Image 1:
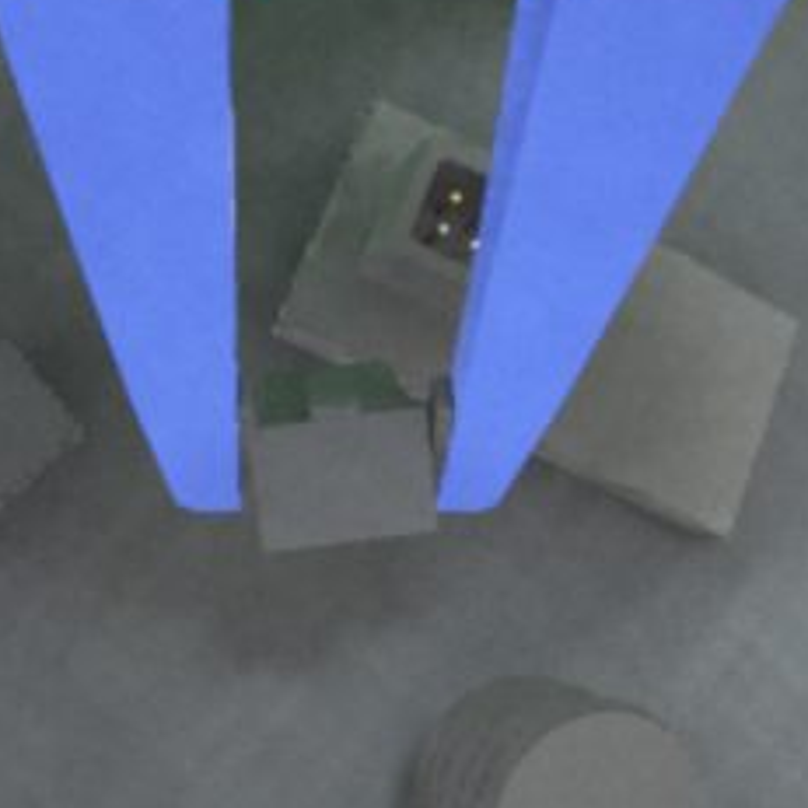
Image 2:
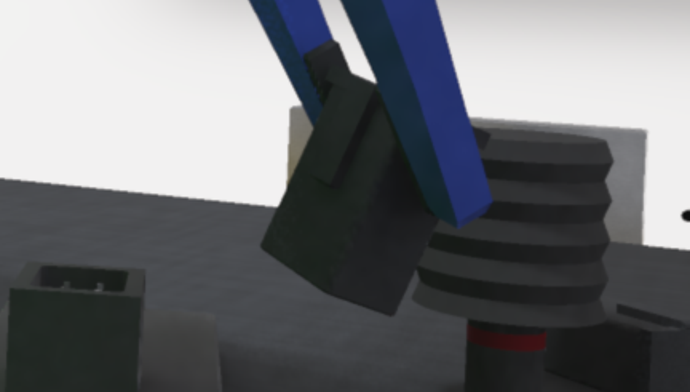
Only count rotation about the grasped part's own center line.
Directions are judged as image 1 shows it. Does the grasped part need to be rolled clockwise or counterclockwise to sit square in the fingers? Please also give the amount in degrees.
clockwise, 8°
